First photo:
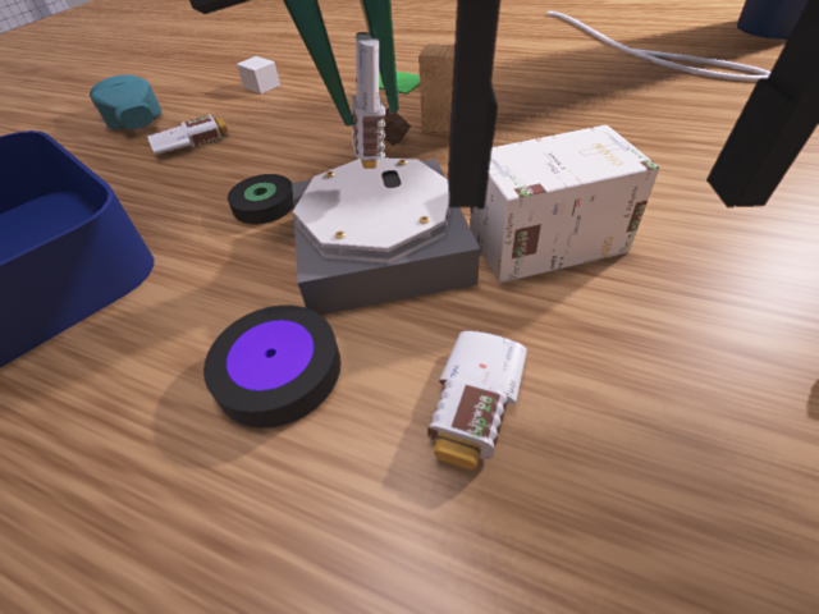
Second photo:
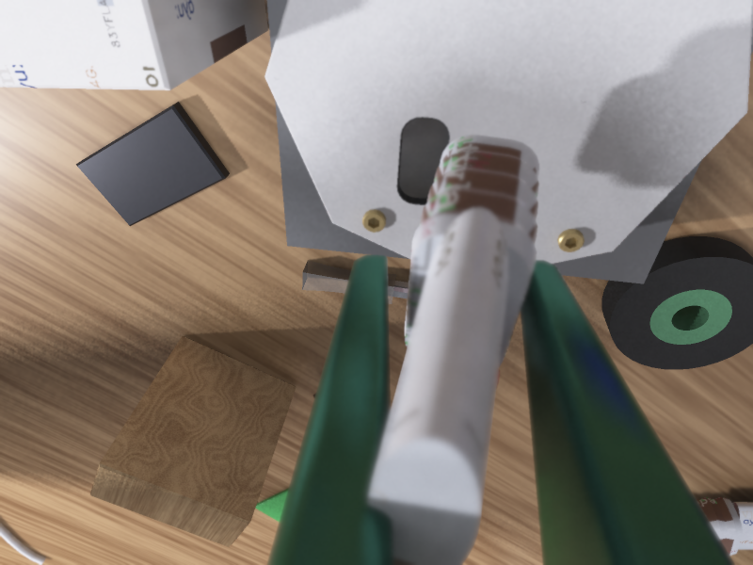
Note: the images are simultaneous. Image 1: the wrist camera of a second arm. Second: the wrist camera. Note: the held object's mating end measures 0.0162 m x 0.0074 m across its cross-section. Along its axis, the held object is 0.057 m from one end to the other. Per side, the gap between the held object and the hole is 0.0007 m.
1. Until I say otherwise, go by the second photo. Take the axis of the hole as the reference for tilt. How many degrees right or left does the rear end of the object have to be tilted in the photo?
8° right.
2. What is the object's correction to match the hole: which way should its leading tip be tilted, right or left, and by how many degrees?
Left, 8 degrees
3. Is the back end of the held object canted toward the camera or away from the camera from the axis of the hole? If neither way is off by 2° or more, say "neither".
Away
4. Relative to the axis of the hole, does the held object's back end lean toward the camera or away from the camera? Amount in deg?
Away, 5°
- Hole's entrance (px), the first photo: (391, 178)
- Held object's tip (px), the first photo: (368, 162)
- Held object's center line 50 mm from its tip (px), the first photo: (366, 55)
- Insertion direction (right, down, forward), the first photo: [0.07, 0.69, 0.72]
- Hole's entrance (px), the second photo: (422, 163)
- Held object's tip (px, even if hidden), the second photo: (484, 189)
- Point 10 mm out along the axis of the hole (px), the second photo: (419, 186)
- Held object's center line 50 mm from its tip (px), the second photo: (432, 457)
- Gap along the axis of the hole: 12.7 mm
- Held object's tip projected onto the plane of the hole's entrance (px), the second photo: (480, 159)
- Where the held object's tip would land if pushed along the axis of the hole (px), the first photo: (371, 184)
